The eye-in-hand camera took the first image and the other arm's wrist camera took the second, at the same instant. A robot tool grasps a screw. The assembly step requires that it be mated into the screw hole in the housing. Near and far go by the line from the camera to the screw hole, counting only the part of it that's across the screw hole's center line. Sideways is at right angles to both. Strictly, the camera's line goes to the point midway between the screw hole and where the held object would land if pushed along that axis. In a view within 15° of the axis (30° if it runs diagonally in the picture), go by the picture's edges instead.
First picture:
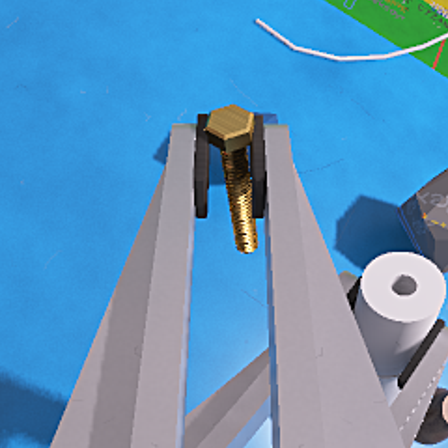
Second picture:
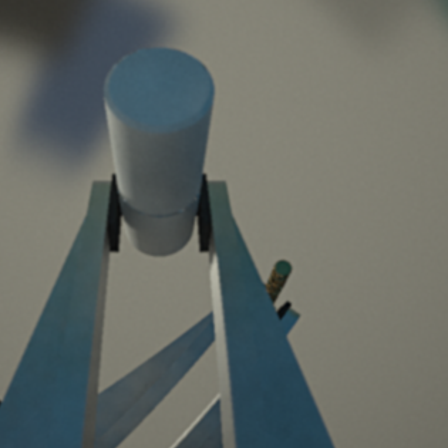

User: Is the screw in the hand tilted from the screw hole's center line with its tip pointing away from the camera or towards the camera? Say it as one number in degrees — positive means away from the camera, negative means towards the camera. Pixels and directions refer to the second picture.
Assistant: 5

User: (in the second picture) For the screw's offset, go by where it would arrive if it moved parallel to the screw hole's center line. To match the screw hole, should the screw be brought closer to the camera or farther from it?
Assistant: Farther
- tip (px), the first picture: [247, 244]
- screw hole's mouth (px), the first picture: [404, 285]
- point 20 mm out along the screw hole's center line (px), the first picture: [422, 224]
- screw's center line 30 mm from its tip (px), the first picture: [233, 149]
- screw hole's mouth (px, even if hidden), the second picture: [159, 224]
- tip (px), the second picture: [283, 267]
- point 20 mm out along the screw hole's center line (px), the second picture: [159, 250]
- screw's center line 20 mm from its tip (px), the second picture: [270, 294]
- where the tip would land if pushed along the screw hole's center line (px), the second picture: [284, 265]
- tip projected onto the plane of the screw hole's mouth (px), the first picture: [247, 249]
